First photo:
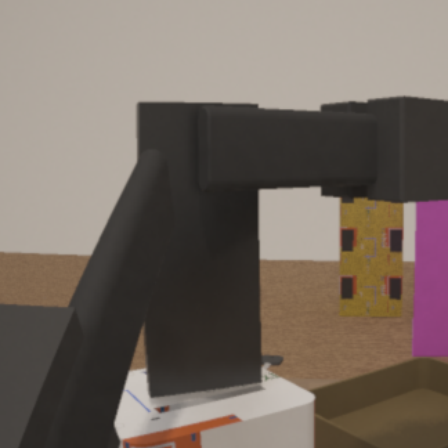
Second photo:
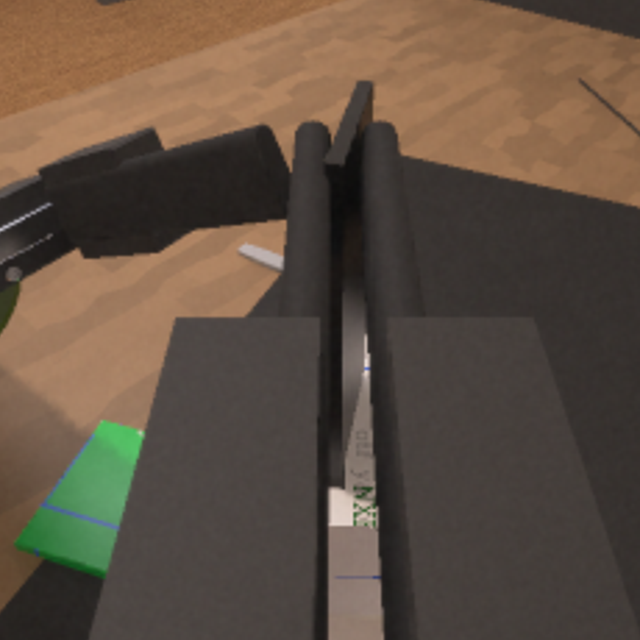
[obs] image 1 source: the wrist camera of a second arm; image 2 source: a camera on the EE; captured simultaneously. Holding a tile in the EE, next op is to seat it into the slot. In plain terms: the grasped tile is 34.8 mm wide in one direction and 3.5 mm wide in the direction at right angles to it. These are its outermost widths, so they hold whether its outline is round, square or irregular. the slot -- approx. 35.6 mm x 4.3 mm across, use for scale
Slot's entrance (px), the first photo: (211, 398)
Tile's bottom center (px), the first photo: (206, 388)
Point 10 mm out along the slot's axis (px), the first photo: (210, 367)
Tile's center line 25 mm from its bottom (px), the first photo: (202, 308)
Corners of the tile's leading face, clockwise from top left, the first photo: (147, 394), (258, 379), (262, 382), (150, 398)
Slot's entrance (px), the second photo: (336, 426)
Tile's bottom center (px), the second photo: (347, 418)
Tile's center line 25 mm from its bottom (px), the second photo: (348, 345)
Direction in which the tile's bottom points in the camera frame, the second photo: [0.00, 0.84, 0.54]
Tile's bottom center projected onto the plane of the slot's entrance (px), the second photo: (347, 425)
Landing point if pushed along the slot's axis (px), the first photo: (206, 396)
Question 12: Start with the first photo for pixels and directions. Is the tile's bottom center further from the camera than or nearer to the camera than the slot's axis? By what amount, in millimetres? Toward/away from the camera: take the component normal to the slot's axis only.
2.1 mm further
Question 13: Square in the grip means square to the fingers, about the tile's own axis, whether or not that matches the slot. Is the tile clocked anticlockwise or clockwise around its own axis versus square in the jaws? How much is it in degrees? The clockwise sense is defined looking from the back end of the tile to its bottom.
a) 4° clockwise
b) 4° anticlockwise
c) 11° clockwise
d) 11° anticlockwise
c
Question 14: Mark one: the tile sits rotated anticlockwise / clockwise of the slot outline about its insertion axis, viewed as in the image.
clockwise
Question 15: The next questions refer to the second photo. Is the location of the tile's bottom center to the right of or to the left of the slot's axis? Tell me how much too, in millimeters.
2.6 mm right
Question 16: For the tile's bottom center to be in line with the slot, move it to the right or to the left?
Left
